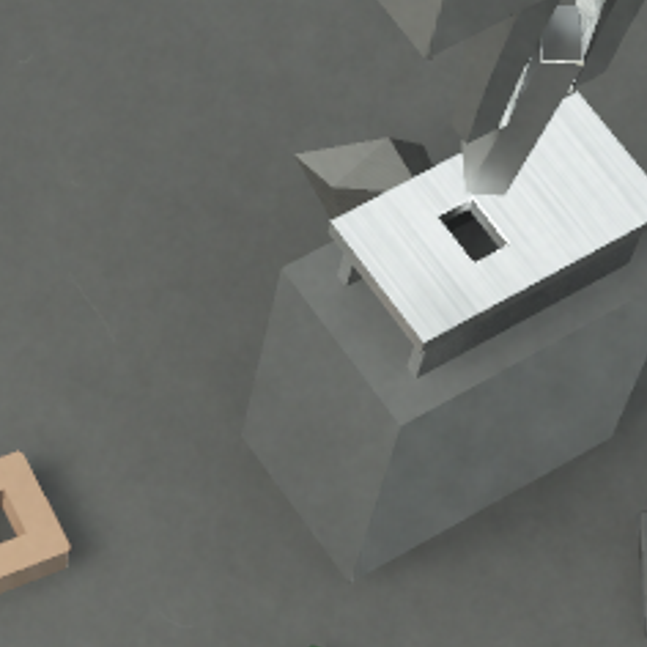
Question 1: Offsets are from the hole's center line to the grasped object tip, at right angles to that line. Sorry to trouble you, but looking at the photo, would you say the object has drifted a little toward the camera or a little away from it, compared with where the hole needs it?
toward
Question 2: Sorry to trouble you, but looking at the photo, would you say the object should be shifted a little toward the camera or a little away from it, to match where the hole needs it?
away
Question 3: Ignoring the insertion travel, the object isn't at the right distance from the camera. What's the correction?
Move it farther from the camera.
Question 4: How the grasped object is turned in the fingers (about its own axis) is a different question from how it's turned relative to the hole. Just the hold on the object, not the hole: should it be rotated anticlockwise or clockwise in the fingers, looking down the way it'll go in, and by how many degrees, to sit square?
Anticlockwise, 31.4°
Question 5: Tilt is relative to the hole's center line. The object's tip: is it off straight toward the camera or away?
Away, by 2.5°.
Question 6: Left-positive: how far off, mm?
2 mm
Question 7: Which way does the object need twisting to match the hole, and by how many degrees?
Counterclockwise, 31.3°
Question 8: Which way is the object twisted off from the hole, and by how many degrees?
Clockwise, 31.3°
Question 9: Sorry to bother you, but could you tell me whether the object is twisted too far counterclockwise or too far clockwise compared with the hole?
Clockwise
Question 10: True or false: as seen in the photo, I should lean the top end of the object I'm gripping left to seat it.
True
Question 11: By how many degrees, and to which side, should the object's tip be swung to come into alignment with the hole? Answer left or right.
6.5 degrees, right
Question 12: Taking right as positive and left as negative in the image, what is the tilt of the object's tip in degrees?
-6.5°
